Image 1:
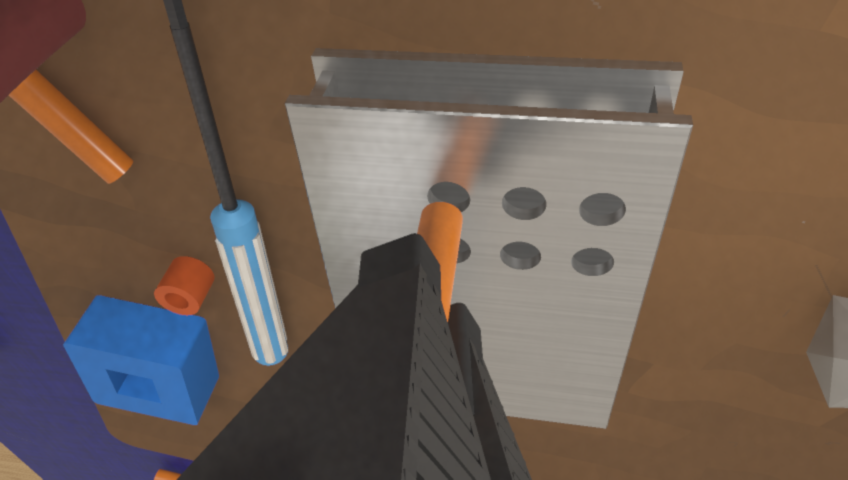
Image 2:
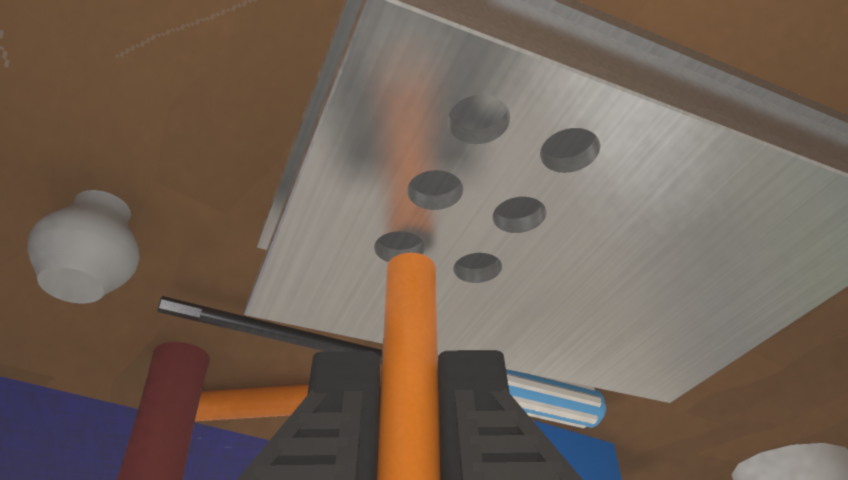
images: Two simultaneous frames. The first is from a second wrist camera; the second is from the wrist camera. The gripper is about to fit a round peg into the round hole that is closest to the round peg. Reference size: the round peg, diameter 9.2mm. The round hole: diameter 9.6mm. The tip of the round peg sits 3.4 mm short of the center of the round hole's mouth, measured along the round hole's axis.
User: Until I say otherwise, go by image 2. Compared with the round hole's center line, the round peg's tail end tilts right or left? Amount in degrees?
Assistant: Left, 0.9 degrees
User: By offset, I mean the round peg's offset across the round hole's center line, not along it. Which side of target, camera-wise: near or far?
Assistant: Far.
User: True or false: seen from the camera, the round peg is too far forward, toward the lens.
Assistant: False
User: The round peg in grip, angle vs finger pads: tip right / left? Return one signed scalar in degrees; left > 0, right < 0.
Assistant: -0.9
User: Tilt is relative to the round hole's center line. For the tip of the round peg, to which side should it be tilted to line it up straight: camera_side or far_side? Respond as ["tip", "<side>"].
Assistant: ["tip", "camera_side"]
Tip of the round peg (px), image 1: (441, 217)
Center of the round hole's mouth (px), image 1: (448, 198)
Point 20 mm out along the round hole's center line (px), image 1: (433, 265)
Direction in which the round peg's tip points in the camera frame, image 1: [0.14, -0.69, 0.71]
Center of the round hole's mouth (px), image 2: (399, 248)
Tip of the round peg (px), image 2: (411, 269)
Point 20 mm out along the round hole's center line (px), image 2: (399, 339)
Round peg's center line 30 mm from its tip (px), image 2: (409, 416)
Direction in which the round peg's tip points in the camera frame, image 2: [0.00, -0.73, 0.68]
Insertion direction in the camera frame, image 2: [-0.02, -0.76, 0.65]
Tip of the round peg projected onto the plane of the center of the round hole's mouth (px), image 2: (411, 255)
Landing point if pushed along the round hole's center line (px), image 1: (444, 207)
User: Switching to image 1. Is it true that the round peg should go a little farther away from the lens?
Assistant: No
